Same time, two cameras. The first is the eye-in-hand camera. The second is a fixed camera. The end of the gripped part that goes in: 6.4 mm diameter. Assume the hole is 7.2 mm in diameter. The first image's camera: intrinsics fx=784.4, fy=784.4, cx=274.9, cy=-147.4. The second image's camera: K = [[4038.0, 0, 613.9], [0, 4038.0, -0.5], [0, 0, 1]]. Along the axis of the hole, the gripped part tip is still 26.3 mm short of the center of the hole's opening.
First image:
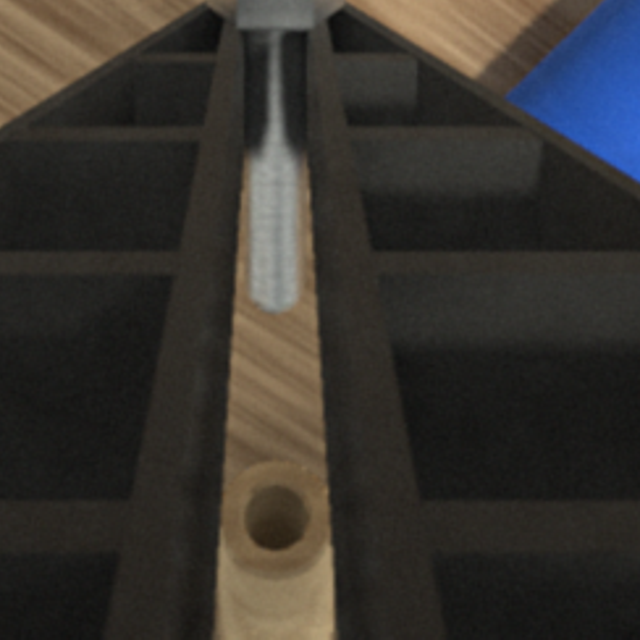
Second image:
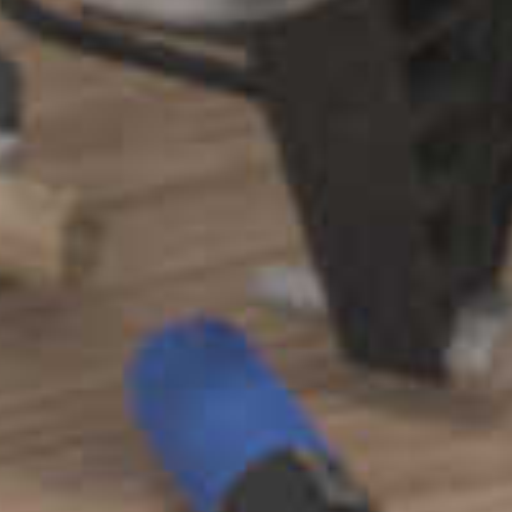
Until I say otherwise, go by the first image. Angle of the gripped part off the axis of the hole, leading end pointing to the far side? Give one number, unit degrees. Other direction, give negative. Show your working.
If it were straight, the gripped part would be seen about 49° from end-on
It's seen about 50° from end-on
Its rear end leans 50 - 49 = 1° to the far side, so its leading end points to the near side
Answer: -1
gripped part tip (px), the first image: [274, 305]
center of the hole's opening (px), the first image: [275, 513]
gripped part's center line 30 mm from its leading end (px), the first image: [275, 36]
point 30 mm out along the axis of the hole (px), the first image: [275, 275]
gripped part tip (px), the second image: [248, 284]
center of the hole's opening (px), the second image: [81, 242]
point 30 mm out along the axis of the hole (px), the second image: [272, 289]
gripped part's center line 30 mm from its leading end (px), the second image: [446, 334]
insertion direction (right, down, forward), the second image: [-0.91, -0.19, 0.37]
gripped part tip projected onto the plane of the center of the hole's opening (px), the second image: [82, 243]
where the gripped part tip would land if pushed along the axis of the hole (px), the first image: [274, 512]
